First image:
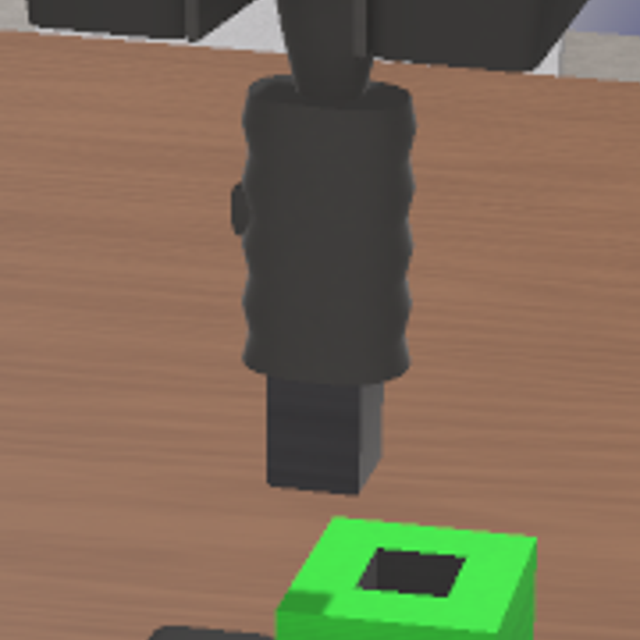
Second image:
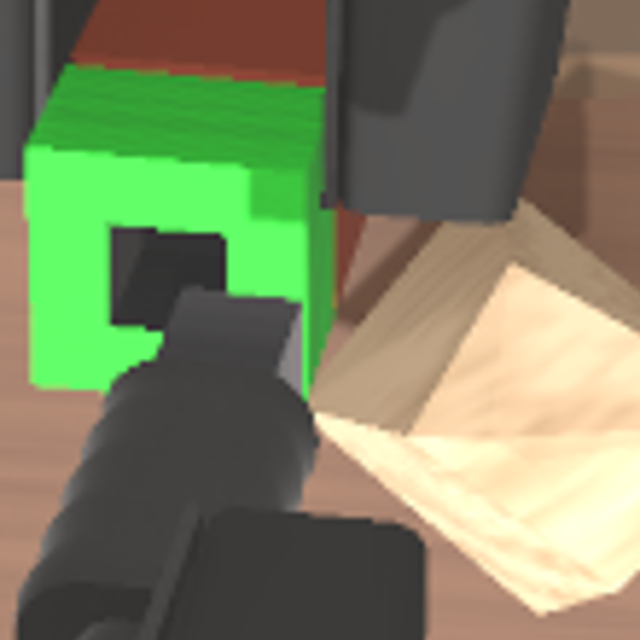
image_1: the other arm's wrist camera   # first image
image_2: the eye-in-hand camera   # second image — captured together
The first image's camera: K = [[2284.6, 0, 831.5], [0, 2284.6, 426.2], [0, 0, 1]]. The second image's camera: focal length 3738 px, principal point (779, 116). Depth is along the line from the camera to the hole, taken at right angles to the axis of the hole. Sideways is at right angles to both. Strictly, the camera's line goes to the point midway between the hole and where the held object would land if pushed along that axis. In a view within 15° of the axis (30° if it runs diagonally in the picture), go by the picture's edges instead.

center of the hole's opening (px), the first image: (411, 572)
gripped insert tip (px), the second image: (244, 342)
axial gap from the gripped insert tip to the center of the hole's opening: 7.2 mm
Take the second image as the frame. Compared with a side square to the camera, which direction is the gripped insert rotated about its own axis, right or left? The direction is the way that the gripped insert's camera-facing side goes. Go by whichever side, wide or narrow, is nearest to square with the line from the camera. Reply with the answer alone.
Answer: left
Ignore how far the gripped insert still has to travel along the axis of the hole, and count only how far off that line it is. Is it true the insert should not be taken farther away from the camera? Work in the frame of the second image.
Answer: No
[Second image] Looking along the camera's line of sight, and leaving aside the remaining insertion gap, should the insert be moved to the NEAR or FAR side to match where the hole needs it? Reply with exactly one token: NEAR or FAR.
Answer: FAR
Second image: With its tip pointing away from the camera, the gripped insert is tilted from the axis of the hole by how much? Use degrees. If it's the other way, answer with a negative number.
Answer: -1
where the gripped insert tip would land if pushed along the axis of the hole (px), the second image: (271, 267)
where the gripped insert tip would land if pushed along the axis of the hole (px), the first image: (325, 573)
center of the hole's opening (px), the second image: (167, 281)
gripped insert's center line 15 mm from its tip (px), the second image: (176, 517)
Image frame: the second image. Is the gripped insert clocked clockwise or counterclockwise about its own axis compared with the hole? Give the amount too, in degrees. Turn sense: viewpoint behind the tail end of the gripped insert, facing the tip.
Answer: 0 deg
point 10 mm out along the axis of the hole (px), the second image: (124, 386)
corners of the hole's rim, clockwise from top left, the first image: (377, 547), (467, 556), (447, 597), (353, 588)
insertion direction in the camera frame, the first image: [-0.08, 0.92, 0.39]
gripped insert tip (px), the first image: (325, 474)
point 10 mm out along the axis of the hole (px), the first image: (413, 434)
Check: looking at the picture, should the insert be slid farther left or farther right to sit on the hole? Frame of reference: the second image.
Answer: Farther left
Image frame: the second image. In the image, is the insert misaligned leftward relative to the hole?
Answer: No
